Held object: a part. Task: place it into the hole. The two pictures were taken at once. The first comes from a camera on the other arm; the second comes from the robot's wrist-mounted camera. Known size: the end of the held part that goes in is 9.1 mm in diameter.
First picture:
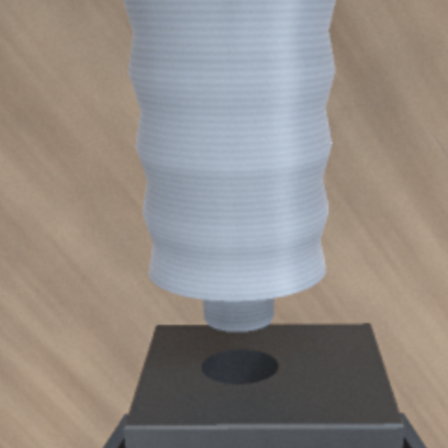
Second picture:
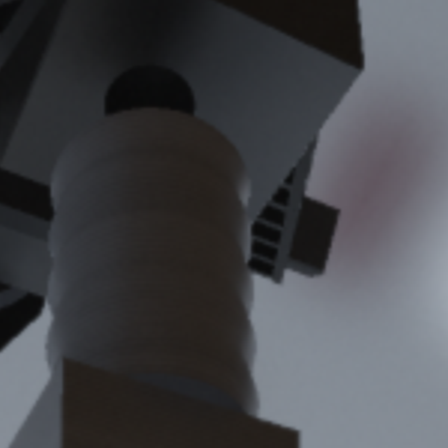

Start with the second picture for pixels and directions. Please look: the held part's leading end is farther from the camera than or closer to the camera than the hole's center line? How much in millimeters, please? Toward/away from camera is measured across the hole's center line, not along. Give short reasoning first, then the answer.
The second picture: leading end at [149, 151], hole at [149, 106]
The first picture: leading end at [238, 317], hole at [240, 366]
Let g be the gap along the axis, d the offset away from the second picture's camera, and s the offset to the right in the second picture
s ≈ 0.0 mm
In the second picture it looks 4.4 mm out along the axis: 0.64 g + 0.77 d = 4.4
In the first picture it looks 6.1 mm out along the axis: 0.9 g - 0.41 d + 0.18 s = 6.1
Solving: g = 6.8 mm, d = 0.1 mm
=> farther, 0.1 mm
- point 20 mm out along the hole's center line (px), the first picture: [235, 212]
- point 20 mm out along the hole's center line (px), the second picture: [150, 243]
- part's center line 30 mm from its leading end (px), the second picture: [151, 371]
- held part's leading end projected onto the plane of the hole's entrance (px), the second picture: [149, 106]
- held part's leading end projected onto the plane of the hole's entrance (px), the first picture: [240, 366]
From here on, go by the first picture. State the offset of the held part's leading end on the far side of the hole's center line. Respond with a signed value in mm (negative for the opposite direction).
0.0
